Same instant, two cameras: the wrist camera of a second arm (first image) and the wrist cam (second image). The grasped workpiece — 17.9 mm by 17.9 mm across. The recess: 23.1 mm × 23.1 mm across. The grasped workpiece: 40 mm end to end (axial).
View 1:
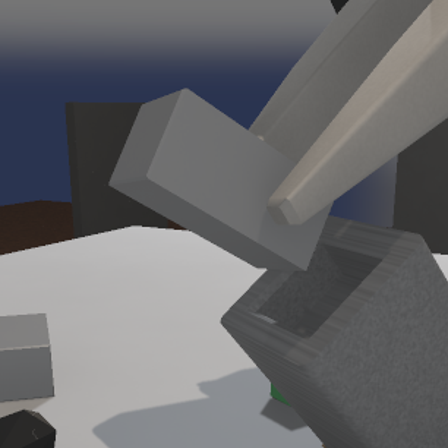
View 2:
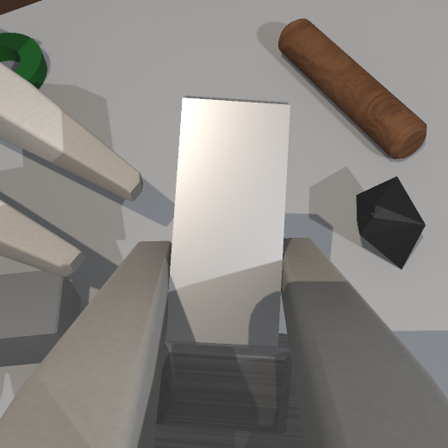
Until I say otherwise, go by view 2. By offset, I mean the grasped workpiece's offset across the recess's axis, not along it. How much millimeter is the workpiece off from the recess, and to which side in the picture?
0.7 mm to the right
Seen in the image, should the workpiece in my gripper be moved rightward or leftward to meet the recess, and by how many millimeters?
Leftward, 0.7 mm
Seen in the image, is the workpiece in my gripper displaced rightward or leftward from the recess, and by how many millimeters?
Rightward, 0.7 mm
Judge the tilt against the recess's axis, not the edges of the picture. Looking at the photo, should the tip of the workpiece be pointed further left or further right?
It should be pointed further right.
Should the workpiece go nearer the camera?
No
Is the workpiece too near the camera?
Yes
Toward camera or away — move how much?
4.1 mm away from the camera.
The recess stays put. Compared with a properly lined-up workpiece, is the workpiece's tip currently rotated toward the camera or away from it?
The tip is rotated 19.9° toward the camera.
